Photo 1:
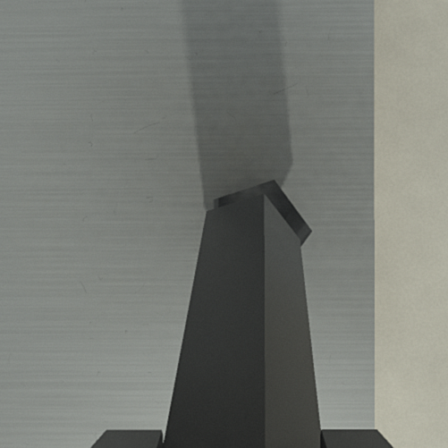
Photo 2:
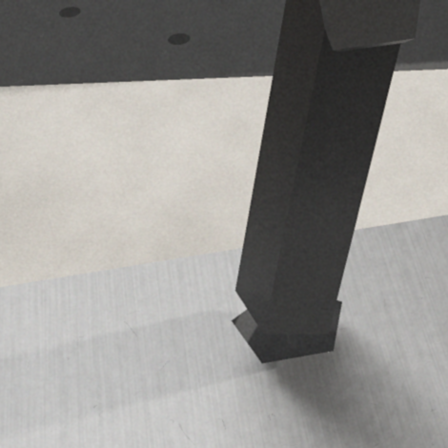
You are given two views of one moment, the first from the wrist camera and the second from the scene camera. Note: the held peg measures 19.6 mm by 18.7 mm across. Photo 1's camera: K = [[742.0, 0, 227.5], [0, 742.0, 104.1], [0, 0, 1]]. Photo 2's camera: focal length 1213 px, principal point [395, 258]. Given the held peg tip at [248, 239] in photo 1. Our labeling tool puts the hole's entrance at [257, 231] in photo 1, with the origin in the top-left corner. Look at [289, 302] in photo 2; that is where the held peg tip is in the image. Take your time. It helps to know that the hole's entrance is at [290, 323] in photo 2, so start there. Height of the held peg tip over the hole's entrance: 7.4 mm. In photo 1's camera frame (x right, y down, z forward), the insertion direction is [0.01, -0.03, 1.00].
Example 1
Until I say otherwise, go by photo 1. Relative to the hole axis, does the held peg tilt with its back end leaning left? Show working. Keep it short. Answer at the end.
Leading end at [248, 239]
50 mm back along its center line: [241, 399]
If it were straight, that would be at [253, 318]
The difference has a component of 11.7 px left
At about 7.42 px/mm, that's 11.7 / 7.42 = 1.6 mm
Its back end leans asin(1.6 / 50) = 2° that way, so its leading end points right
Final answer: yes
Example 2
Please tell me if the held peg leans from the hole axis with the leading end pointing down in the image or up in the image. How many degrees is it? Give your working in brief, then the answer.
Leading end at [248, 239]
50 mm back along its center line: [241, 399]
If it were straight, that would be at [253, 318]
The difference has a component of 85.0 px down in the image
At about 7.34 px/mm, that's 85.0 / 7.34 = 11.6 mm
Its back end leans asin(11.6 / 50) = 13° that way, so its leading end points up in the image
Final answer: up, 13 deg
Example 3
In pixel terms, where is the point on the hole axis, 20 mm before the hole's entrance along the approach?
[260, 253]
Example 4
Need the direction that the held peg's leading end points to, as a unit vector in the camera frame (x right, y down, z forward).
[0.05, -0.26, 0.96]
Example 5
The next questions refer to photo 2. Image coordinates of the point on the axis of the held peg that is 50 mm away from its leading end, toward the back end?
[337, 77]
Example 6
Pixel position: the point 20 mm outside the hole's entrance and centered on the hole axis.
[281, 244]
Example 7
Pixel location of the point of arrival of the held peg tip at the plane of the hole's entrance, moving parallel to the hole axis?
[292, 330]
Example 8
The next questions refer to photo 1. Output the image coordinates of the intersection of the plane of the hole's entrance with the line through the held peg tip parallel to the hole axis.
[248, 231]
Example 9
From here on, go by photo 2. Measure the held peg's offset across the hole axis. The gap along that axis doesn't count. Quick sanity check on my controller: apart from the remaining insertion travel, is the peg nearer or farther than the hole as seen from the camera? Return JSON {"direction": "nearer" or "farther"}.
{"direction": "nearer"}
